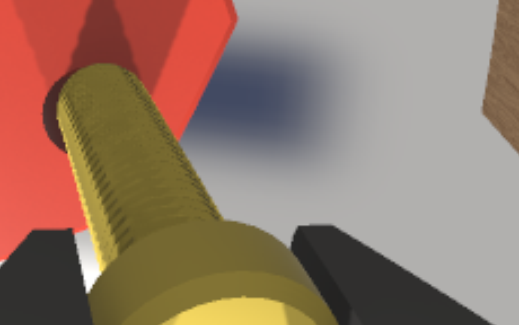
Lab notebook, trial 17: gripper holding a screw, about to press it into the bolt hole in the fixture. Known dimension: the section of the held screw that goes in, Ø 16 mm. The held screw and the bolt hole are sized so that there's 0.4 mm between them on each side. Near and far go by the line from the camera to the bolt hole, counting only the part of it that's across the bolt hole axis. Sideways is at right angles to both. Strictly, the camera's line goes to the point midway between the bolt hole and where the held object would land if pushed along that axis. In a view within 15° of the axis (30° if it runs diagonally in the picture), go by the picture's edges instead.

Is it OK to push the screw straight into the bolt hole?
No. Shift the screw 2 mm to the left and 1 mm further from the camera. Then push it straight in.

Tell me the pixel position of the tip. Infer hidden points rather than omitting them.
[101, 105]

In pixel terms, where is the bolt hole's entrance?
[90, 113]

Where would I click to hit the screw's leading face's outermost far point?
[116, 141]

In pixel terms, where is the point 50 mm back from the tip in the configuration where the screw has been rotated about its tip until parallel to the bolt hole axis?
[162, 245]

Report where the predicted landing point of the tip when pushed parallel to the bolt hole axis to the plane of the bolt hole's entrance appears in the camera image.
[101, 105]

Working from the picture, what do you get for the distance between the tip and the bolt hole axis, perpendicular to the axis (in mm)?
2 mm
